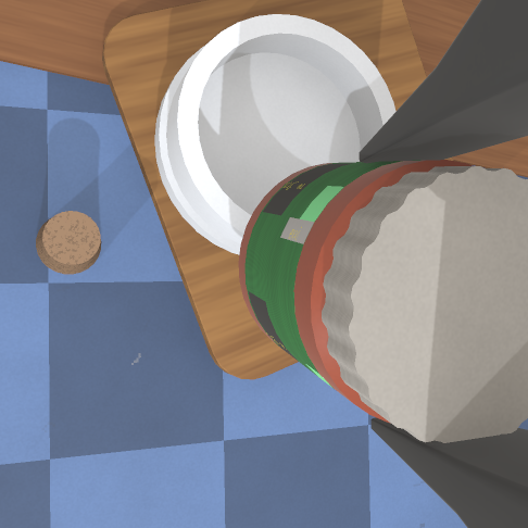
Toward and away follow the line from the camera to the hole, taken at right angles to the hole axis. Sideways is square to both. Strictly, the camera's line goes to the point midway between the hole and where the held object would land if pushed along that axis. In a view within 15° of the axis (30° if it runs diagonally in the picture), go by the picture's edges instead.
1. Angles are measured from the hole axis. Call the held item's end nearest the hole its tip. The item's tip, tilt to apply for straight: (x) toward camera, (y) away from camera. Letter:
x
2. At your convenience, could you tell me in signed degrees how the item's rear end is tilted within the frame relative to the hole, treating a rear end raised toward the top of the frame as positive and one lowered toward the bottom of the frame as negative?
-9°
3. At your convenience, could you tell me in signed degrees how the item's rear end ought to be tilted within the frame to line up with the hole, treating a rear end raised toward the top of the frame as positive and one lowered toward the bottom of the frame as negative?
+9°
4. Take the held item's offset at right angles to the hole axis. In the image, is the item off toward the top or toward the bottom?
Bottom
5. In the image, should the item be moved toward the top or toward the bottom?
Top
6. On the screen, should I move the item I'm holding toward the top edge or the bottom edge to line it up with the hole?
top
